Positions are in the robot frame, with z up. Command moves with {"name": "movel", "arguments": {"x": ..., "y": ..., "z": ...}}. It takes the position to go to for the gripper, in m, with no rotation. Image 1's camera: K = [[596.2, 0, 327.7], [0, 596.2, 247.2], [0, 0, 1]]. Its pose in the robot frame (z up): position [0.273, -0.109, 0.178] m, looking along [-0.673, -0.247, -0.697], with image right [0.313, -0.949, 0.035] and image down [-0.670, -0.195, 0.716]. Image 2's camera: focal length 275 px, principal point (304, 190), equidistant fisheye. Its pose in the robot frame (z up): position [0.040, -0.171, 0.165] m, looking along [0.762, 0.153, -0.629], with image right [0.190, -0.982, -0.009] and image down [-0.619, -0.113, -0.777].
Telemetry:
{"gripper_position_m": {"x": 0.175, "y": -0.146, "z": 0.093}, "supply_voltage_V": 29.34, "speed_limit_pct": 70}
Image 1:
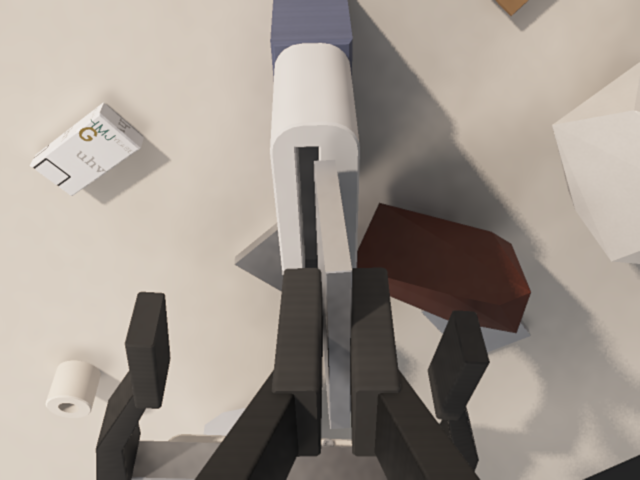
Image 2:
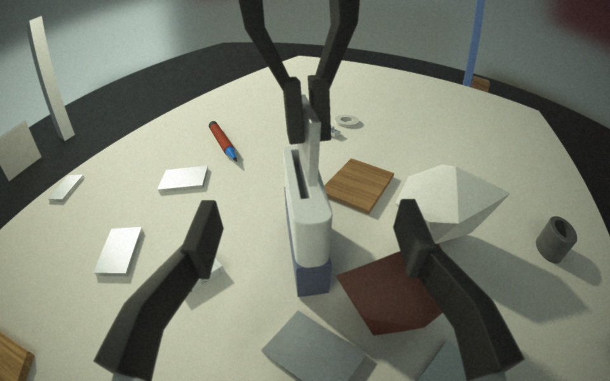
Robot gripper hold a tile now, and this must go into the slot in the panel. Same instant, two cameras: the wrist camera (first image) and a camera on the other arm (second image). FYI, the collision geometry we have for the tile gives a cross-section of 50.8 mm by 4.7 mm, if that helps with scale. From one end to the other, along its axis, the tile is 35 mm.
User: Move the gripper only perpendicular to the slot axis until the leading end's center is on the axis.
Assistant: {"name": "movel", "arguments": {"x": 0.174, "y": -0.142, "z": 0.093}}

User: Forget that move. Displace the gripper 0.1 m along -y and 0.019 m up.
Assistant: {"name": "movel", "arguments": {"x": 0.175, "y": -0.246, "z": 0.112}}
